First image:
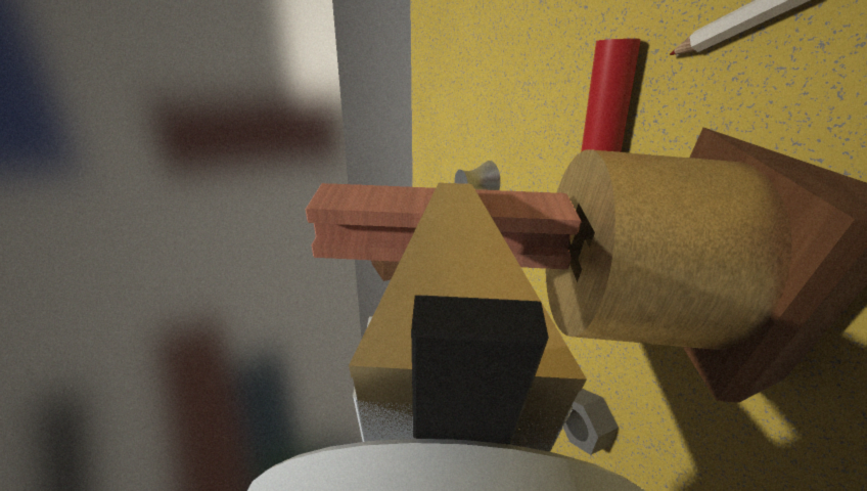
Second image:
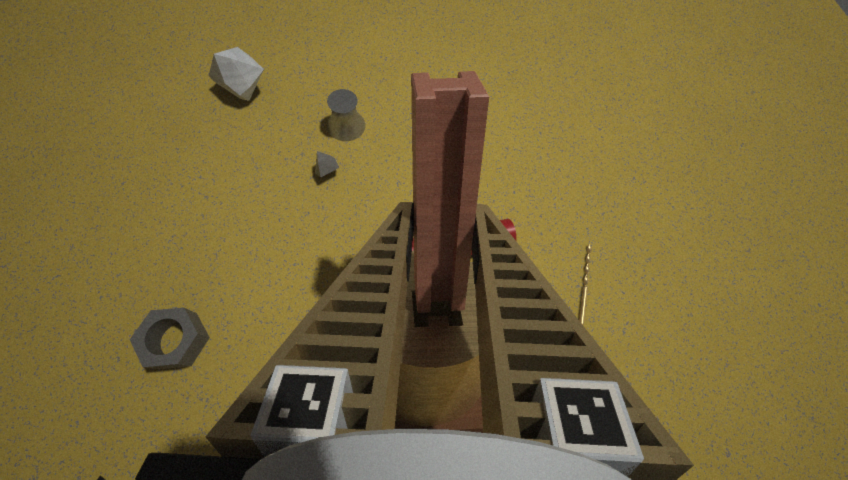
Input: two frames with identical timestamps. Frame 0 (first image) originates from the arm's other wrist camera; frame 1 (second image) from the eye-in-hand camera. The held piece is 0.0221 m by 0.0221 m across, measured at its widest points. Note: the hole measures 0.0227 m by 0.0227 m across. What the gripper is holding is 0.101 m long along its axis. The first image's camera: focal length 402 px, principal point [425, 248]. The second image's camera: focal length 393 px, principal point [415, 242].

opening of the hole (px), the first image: [577, 242]
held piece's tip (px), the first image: [568, 230]
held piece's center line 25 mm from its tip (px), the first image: [505, 227]
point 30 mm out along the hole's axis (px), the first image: [500, 235]
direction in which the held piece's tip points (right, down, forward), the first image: [1.00, 0.05, -0.04]
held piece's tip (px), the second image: [438, 294]
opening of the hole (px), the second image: [436, 307]
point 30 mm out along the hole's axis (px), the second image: [441, 262]
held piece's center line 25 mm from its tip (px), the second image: [440, 257]
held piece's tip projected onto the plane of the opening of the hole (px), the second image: [437, 298]
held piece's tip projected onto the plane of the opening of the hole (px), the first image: [575, 231]
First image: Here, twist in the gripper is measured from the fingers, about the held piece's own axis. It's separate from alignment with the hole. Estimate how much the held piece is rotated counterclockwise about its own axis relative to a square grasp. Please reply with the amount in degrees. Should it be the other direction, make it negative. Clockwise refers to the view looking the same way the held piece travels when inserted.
7
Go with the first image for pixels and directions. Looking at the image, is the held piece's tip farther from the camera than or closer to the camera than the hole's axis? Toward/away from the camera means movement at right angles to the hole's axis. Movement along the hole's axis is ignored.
farther
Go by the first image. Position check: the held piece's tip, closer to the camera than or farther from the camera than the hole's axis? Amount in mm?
4.3 mm farther
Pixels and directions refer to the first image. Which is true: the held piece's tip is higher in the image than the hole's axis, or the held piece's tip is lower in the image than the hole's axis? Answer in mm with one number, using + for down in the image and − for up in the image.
-4.1
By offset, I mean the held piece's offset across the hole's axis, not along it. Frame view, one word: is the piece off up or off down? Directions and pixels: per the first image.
up
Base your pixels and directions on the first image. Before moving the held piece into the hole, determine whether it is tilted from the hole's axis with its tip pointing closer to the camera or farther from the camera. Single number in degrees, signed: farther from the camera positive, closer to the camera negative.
-1
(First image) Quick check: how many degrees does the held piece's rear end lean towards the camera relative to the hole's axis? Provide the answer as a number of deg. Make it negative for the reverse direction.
-1
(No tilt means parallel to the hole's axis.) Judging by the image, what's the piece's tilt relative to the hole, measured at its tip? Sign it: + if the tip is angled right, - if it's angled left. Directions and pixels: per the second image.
2°
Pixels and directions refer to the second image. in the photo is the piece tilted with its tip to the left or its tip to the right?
right
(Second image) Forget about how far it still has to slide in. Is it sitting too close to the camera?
No
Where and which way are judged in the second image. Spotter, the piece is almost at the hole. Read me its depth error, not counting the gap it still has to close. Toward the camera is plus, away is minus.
-5.9 mm
